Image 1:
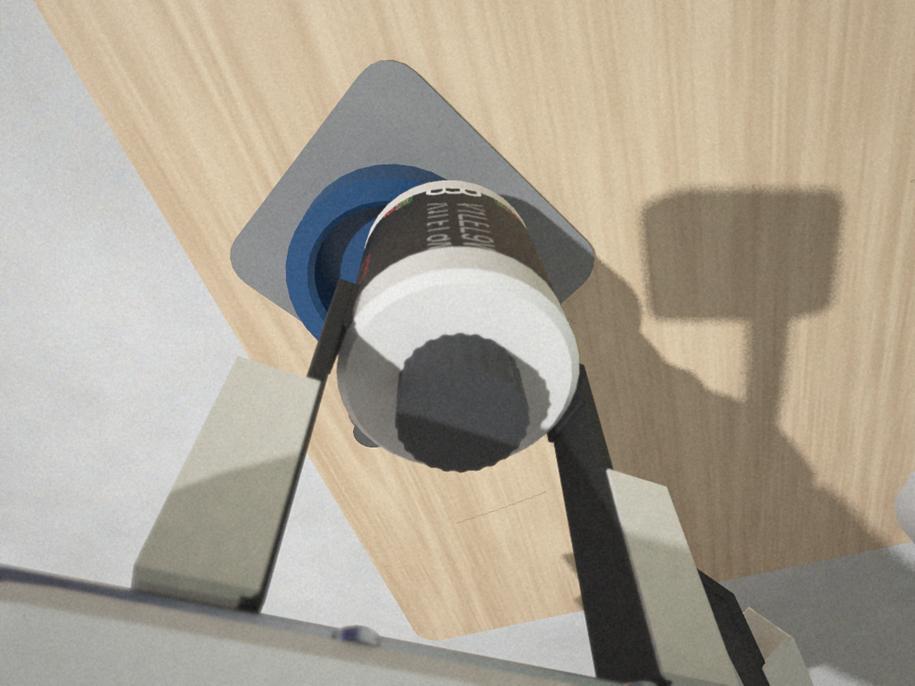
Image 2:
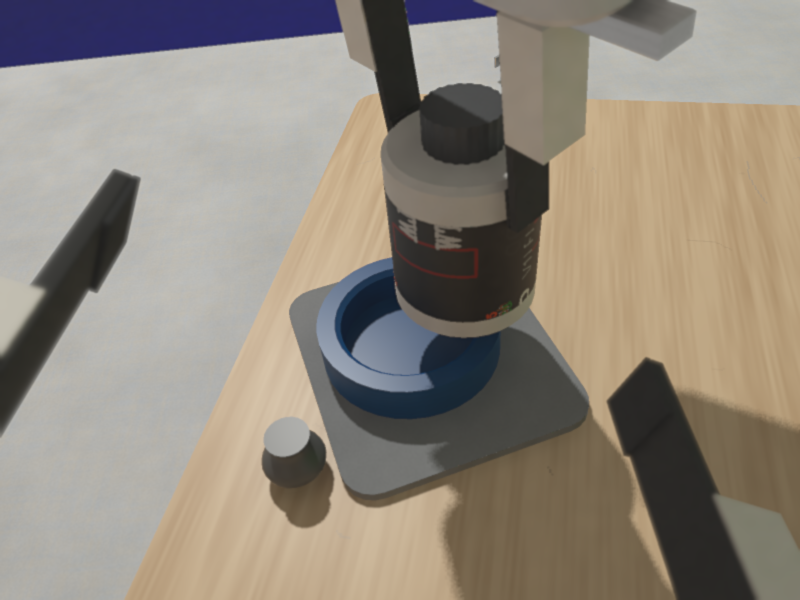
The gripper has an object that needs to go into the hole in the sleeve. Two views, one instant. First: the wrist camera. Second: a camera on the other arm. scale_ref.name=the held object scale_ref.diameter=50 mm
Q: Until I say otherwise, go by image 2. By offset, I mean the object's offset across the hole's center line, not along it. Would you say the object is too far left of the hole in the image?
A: No

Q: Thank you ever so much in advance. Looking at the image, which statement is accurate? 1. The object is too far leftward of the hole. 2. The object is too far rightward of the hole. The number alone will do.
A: 2

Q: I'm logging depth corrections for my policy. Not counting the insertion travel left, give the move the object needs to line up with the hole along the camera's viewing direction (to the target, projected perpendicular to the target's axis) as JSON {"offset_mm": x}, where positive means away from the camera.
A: {"offset_mm": -2.2}
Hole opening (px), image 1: (393, 284)
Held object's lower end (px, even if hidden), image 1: (448, 262)
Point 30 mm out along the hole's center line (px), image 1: (387, 331)
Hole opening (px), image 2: (408, 316)
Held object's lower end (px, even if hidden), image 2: (465, 289)
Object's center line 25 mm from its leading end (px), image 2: (464, 236)
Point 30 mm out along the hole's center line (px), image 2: (401, 257)
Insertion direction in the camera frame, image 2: [0.08, 0.70, 0.71]
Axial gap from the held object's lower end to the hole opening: 10.6 mm
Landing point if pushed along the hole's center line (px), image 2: (465, 309)
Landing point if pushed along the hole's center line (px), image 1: (447, 248)
